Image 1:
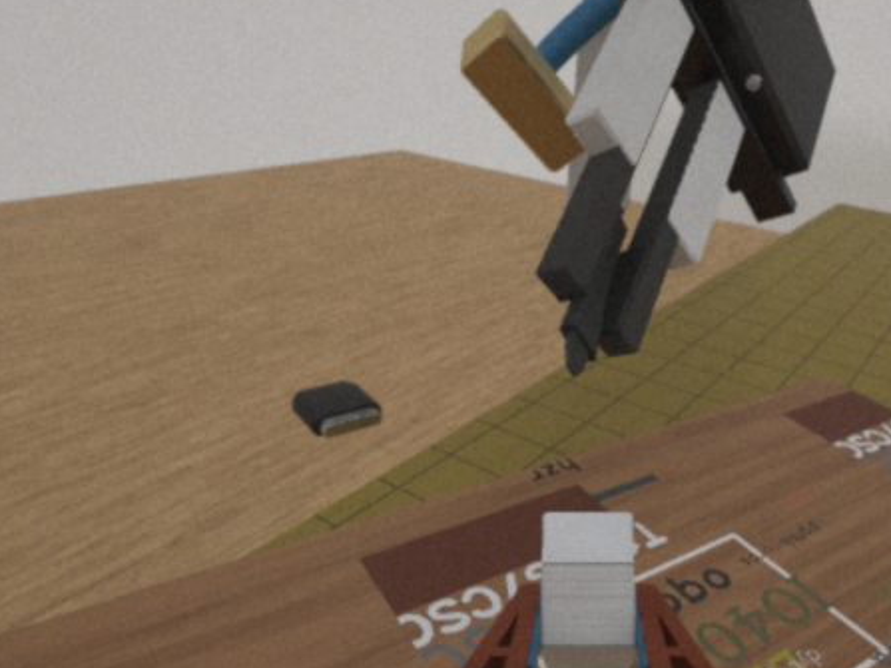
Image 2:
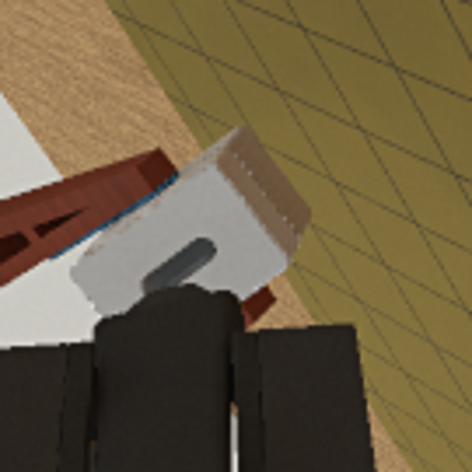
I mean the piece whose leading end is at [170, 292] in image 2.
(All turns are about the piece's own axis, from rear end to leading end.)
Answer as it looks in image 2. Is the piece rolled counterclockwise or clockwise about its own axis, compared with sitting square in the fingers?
counterclockwise

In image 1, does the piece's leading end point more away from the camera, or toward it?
toward

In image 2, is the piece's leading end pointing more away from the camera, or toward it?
away
